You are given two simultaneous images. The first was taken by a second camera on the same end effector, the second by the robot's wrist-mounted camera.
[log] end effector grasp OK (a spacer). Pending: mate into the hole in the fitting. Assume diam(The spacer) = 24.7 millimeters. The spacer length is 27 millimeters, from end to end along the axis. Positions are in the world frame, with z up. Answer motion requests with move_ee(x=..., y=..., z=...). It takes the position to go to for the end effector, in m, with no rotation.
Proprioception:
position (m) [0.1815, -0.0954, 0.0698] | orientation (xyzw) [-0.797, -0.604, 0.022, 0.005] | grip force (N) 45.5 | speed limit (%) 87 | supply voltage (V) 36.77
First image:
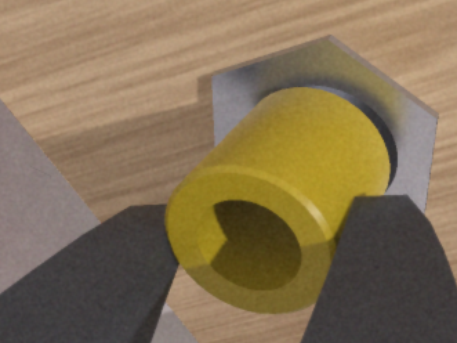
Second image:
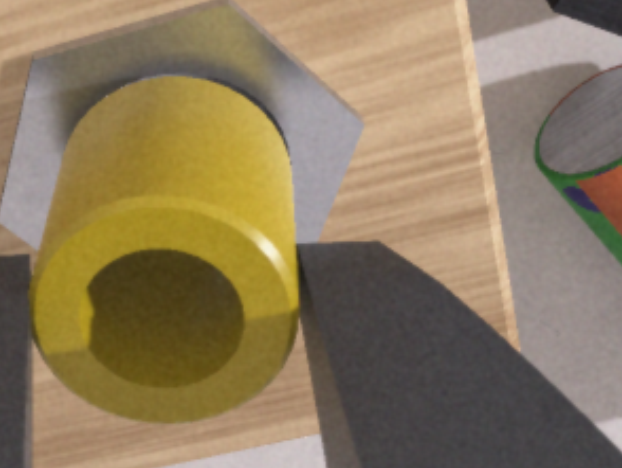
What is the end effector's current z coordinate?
0.0698 m
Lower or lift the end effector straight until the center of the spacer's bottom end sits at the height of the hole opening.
move_ee(x=0.1815, y=-0.0954, z=0.0665)
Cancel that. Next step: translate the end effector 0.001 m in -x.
move_ee(x=0.1805, y=-0.0954, z=0.0698)
